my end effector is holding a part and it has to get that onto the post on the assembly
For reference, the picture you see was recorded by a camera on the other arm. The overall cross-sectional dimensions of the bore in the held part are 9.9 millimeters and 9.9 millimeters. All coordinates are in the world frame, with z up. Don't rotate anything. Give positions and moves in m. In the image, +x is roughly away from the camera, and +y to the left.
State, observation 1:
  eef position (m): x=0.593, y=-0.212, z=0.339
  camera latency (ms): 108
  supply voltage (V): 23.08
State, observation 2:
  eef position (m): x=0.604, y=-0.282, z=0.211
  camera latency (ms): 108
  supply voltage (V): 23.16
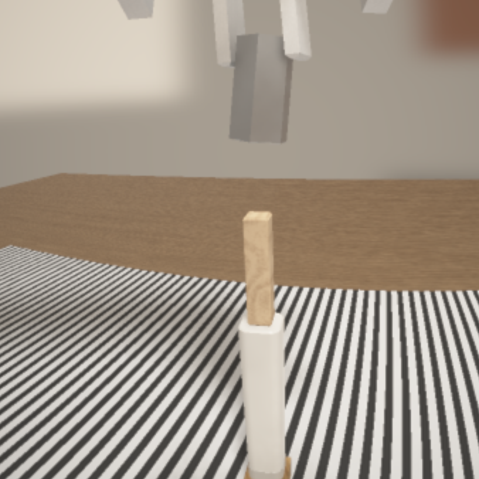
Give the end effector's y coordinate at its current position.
-0.282 m

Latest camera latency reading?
108 ms
